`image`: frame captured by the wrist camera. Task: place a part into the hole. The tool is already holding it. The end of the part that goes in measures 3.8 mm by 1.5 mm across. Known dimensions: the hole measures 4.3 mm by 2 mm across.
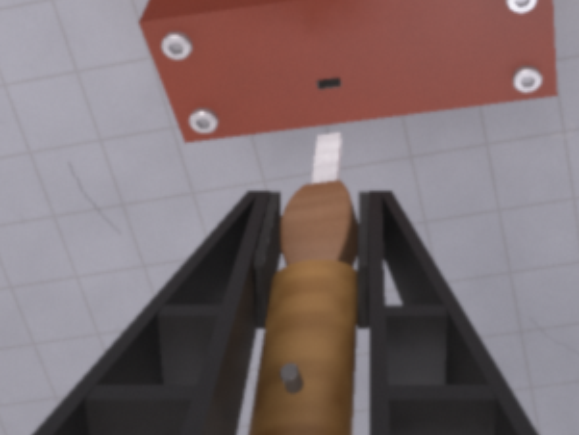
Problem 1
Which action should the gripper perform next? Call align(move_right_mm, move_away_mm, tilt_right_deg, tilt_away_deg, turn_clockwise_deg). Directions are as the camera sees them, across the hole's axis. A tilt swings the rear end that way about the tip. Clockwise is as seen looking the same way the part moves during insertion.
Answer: align(-0.8, 3.8, 1, 1, 2)

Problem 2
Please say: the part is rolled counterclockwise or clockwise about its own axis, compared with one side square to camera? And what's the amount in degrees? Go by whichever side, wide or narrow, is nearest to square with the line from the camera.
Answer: Can't tell exactly from this view: probably between 1 degree counterclockwise and 29 degrees counterclockwise. A closer look or another angle would help.

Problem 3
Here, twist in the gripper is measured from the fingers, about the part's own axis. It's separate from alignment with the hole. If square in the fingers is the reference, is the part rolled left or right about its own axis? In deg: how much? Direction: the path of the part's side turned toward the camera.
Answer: Unclear from this view: probably between 18 degrees left and 10 degrees right. A closer look or another angle would help.

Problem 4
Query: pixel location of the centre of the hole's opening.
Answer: [328, 83]

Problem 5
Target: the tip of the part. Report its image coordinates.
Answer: [329, 137]

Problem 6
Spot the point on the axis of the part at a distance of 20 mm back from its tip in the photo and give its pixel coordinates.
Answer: [320, 233]

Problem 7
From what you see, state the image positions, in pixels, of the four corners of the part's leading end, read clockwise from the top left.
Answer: [317, 135], [340, 132], [342, 139], [319, 142]

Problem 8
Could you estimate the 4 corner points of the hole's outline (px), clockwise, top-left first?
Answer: [316, 80], [339, 77], [341, 86], [318, 89]

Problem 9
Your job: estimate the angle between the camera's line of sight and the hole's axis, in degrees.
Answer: 38

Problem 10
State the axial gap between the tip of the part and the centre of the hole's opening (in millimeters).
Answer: 18.8

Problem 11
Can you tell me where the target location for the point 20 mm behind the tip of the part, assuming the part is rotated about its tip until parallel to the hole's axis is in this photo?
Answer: [323, 234]

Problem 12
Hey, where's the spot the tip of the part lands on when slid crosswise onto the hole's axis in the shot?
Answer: [324, 154]

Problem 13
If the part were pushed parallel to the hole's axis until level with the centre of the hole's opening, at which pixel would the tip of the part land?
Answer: [334, 67]
